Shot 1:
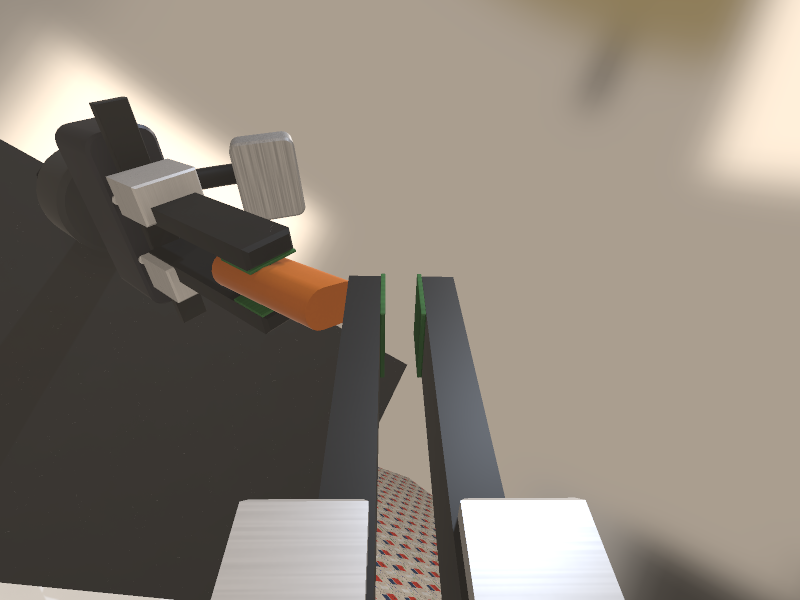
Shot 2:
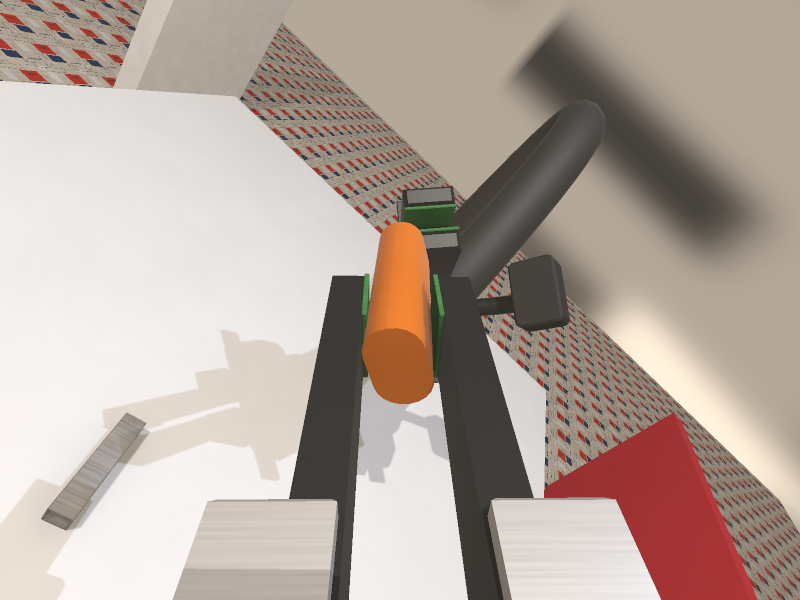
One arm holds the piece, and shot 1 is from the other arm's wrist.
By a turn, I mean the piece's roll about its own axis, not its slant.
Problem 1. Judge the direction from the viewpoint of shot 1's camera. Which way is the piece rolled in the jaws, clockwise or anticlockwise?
clockwise
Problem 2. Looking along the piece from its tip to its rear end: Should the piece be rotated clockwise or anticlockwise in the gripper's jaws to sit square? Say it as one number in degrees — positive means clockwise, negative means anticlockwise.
-15.1
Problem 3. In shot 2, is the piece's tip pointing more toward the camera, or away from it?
away
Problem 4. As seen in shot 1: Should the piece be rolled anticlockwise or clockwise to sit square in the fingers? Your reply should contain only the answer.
anticlockwise
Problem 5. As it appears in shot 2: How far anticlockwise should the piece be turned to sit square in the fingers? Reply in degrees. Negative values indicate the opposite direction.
-15.1
